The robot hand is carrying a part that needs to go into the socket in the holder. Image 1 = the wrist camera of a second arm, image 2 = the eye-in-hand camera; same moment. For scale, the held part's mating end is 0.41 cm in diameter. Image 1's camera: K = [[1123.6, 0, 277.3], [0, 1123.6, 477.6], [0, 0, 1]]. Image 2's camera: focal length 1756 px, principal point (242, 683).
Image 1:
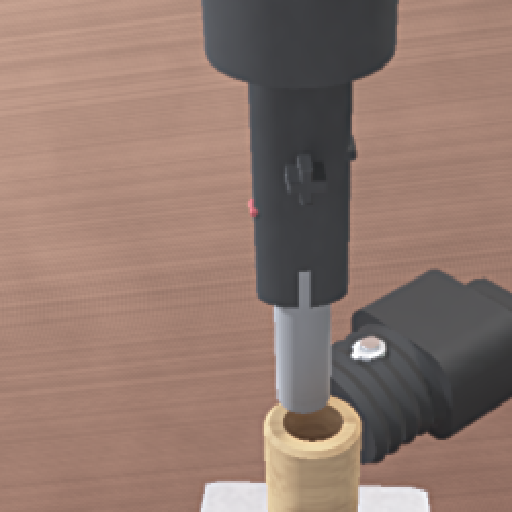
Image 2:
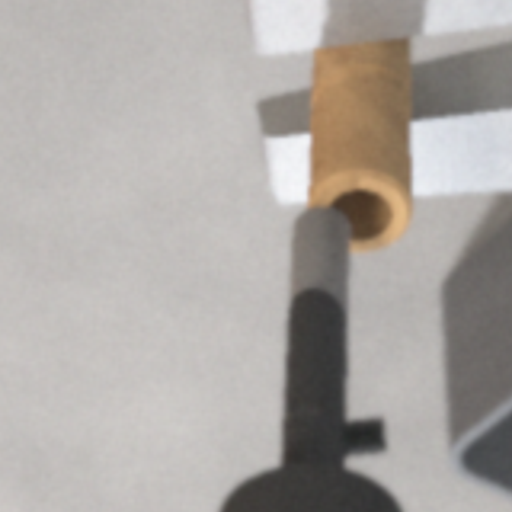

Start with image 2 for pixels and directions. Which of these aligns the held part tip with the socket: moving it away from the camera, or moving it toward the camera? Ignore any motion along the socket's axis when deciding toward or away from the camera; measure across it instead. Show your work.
Image 2: tip at (321, 227), socket at (359, 215)
Image 1: tip at (303, 397), socket at (312, 421)
Let g be the gap along the axis, d the offset away from image 2's camera, and s the offset to the right in image 2
s ≈ -2.7 mm
In image 2 it looks 0.8 mm out along the axis: 0.65 g + 0.76 d + 0.01 s = 0.8
In image 1 it looks -0.7 mm across the axis (right is positive): -0.99 d - 0.1 s = -0.7
Solving: g = 0.1 mm, d = 1.0 mm
Answer: toward
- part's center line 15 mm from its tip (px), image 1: (302, 226)
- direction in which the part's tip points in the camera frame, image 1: [0.02, 0.72, 0.69]
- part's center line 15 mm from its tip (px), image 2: (316, 381)
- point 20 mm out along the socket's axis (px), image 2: (356, 425)
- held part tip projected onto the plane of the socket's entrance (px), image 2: (321, 226)
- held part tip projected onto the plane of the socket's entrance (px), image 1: (303, 398)
